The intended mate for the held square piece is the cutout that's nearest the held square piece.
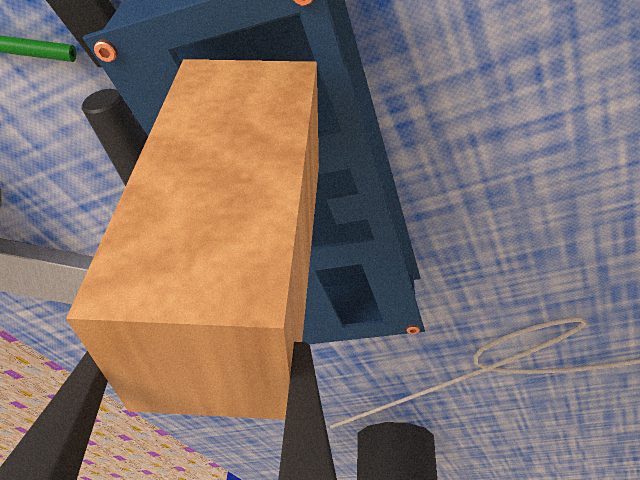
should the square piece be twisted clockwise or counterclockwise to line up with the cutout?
counterclockwise
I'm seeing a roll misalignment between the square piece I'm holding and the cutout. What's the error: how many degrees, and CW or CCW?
17° CW
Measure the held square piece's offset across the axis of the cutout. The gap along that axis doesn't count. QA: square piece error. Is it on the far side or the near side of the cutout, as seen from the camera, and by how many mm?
Far side, 4.8 mm
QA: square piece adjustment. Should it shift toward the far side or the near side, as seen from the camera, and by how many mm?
Near side, 4.8 mm
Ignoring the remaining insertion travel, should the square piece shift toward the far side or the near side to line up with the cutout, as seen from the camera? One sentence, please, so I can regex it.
It should shift toward the near side.
